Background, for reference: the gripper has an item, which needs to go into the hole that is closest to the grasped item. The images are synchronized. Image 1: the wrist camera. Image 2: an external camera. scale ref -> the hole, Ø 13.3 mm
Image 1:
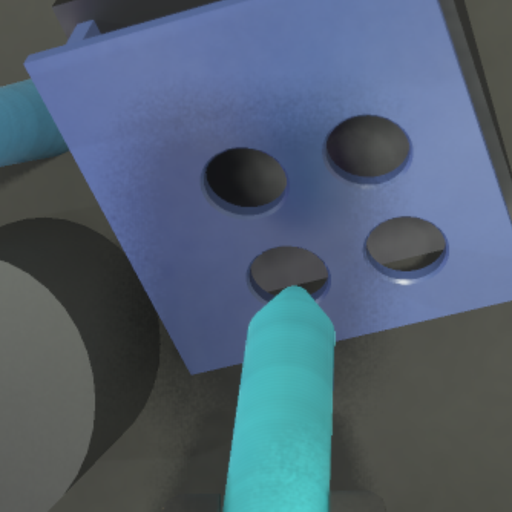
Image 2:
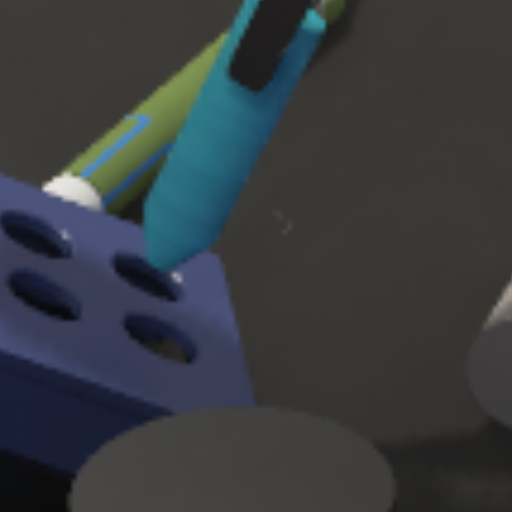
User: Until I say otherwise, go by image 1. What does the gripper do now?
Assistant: Shift the item 1.3 mm to the left and 6.0 mm away from the viewer. Then push it straight in.
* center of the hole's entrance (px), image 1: (288, 279)
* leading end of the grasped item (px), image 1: (294, 297)
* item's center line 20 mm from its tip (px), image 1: (285, 400)
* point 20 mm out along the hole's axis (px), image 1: (276, 374)
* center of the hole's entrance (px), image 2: (161, 336)
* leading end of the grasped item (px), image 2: (158, 264)
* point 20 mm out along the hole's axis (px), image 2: (215, 235)
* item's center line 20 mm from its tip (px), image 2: (211, 159)
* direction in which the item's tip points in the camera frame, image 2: [-0.41, 0.80, 0.43]
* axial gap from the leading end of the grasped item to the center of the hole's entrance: 10.1 mm
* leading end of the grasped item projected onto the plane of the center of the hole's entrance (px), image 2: (132, 315)
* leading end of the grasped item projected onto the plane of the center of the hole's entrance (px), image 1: (299, 252)
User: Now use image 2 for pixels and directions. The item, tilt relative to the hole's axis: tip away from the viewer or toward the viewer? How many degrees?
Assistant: 1° toward
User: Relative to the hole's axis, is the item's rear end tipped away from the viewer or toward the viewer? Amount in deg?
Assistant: 1° away
